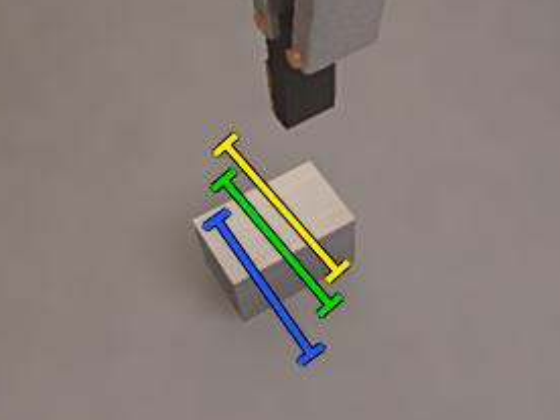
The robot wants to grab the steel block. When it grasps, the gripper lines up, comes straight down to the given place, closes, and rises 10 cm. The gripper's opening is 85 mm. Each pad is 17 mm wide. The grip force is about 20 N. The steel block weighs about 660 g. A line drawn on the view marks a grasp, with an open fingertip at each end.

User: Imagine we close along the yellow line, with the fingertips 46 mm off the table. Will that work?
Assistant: No.
